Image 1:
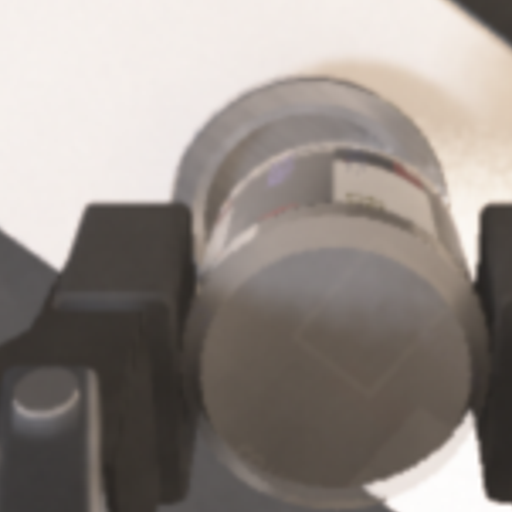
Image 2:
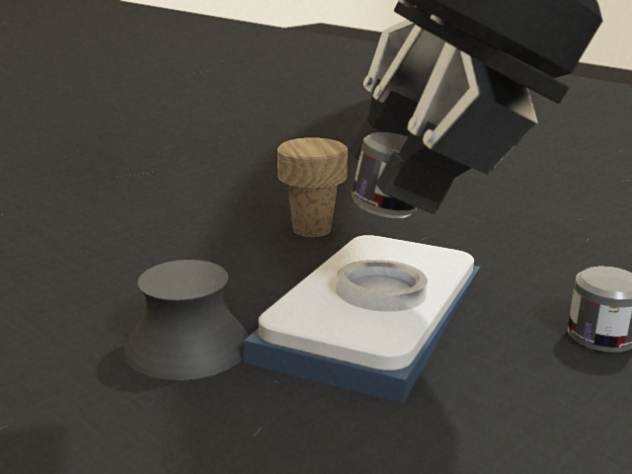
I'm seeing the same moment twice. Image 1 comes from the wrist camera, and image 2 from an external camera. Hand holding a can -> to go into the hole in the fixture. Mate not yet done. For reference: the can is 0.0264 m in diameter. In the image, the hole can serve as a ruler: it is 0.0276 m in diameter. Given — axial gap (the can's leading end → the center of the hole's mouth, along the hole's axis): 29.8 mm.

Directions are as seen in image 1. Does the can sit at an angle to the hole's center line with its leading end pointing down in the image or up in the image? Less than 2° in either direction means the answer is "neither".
up
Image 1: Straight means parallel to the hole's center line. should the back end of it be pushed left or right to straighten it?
right
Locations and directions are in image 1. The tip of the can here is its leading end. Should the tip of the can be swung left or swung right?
It should be swung left.
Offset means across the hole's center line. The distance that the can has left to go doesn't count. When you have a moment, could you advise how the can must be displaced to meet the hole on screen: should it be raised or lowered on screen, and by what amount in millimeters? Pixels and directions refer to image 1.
Lowered, 2 mm
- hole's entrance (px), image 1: (310, 220)
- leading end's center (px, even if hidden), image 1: (335, 259)
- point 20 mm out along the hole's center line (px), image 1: (326, 255)
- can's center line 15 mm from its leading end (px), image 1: (335, 317)
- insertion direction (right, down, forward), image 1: [-0.11, -0.02, 0.99]
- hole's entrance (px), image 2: (382, 275)
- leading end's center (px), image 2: (382, 206)
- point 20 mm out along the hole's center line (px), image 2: (385, 229)
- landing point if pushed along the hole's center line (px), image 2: (377, 275)
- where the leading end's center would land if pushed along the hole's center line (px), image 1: (310, 206)
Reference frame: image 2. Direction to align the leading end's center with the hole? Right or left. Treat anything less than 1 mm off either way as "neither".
right
